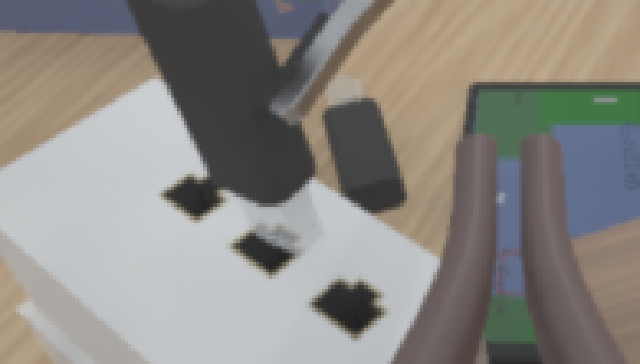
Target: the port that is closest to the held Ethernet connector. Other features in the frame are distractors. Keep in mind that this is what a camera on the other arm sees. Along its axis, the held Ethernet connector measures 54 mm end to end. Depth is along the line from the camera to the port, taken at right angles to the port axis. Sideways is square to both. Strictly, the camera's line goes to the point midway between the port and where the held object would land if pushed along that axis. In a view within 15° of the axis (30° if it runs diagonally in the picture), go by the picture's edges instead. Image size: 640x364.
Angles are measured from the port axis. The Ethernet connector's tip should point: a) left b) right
a

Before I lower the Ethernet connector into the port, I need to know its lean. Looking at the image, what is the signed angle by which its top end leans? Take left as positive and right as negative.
4°

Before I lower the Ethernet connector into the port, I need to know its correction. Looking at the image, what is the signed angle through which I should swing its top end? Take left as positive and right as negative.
-4°

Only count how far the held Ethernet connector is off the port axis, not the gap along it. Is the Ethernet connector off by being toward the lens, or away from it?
Toward the lens, 6.1 mm.

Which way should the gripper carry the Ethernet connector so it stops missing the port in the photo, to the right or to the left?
It should carry it to the left.

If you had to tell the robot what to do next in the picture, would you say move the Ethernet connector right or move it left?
I'd say move it left.

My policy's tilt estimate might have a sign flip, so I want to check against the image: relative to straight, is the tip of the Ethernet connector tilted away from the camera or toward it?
The tip is tilted toward the camera.

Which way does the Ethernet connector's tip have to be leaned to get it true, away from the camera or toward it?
Away
